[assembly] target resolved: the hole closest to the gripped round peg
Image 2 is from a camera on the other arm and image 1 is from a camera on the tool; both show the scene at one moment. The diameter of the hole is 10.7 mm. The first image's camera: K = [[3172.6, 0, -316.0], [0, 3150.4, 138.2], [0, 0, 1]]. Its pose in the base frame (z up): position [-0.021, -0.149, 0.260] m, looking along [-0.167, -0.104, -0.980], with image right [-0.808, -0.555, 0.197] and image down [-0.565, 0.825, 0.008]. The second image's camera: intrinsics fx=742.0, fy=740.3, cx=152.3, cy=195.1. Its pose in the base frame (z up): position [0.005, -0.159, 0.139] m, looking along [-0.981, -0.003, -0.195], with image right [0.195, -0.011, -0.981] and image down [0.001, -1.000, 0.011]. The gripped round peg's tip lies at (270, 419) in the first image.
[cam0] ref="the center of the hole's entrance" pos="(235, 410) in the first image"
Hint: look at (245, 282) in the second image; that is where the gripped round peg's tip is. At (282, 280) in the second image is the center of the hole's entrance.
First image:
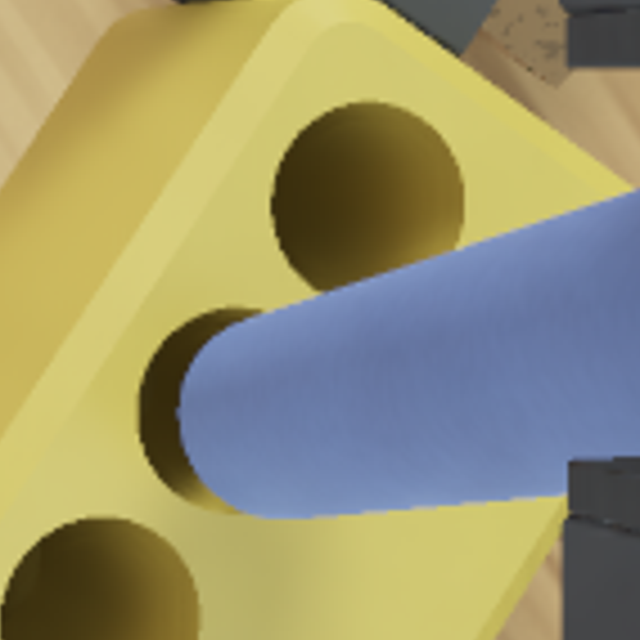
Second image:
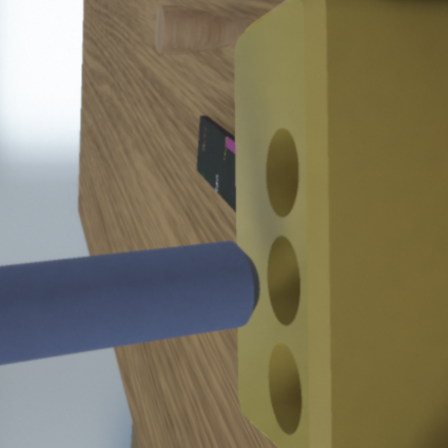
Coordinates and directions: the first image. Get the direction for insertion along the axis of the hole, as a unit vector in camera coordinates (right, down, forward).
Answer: [-0.19, -0.01, 0.98]

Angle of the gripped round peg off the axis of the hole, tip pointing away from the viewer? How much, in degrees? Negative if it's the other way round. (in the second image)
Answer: 9

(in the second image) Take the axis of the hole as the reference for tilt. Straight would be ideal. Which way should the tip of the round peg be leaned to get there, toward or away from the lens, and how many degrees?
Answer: Toward the lens, 9°

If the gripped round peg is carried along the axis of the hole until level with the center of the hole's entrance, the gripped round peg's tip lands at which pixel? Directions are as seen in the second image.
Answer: (282, 280)

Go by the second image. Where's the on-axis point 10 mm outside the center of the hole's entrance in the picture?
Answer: (201, 283)

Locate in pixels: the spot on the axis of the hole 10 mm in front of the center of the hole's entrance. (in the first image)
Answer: (311, 429)

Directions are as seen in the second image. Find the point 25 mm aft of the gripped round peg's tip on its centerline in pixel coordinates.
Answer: (37, 309)

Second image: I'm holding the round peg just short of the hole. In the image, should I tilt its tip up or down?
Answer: Down

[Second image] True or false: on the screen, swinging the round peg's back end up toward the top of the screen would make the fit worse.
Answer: False

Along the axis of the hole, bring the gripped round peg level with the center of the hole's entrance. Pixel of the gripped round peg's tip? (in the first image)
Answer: (236, 410)

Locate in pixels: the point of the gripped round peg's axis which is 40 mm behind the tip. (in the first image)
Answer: (557, 359)

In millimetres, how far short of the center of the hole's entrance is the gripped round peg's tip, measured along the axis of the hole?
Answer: 5 mm
